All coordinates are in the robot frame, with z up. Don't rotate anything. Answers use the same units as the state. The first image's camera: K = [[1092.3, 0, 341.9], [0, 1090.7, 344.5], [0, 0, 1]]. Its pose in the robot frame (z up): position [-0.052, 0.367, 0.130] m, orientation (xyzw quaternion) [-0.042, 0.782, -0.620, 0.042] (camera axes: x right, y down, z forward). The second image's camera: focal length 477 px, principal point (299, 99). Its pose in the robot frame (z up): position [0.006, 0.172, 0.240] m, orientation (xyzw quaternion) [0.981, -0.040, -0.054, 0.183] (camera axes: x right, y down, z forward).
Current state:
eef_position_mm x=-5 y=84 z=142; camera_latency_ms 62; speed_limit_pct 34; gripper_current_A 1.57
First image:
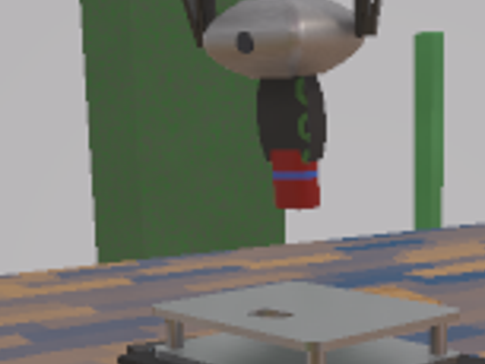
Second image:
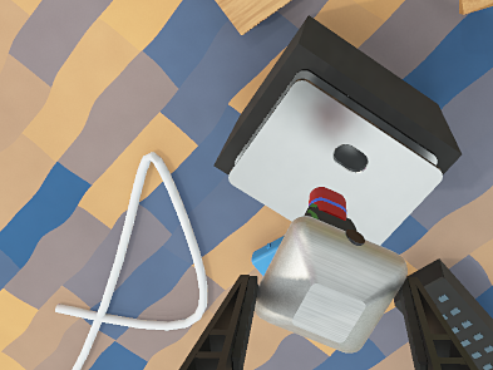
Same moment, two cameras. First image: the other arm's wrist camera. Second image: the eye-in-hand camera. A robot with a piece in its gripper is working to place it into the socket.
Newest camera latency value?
62 ms
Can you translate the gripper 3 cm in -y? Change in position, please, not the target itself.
x=0 y=-30 z=0
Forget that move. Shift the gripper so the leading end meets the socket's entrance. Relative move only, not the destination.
x=8 y=0 z=-29
